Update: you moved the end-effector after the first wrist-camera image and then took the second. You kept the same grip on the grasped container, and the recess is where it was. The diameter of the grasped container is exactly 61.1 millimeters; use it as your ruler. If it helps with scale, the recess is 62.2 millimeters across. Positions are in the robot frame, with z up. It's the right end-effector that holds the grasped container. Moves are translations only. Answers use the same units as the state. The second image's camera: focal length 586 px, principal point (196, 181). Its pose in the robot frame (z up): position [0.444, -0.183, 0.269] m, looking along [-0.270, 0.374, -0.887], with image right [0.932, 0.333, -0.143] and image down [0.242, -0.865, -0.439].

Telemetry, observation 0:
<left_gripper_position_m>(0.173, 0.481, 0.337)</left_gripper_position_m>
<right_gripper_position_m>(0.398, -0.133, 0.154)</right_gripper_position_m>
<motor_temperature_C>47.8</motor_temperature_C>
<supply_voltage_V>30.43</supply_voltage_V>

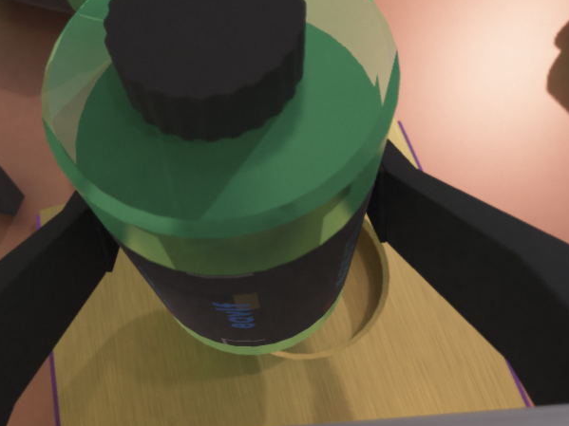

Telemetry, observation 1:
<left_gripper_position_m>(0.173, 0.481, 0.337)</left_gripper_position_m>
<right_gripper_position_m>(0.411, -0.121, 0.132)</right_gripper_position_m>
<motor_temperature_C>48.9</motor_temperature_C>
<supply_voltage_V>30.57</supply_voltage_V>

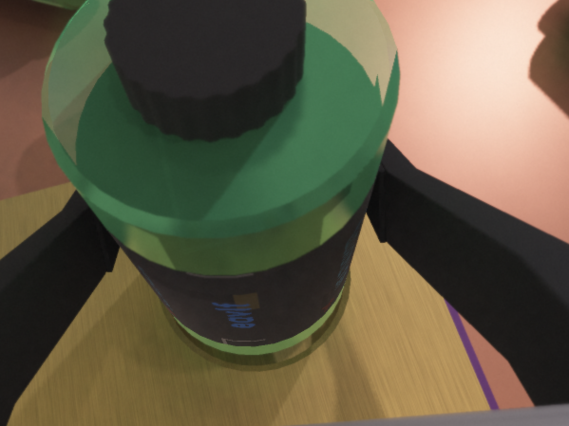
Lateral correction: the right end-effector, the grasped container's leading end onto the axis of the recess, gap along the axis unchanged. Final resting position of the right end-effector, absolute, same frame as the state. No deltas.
(0.411, -0.121, 0.132)
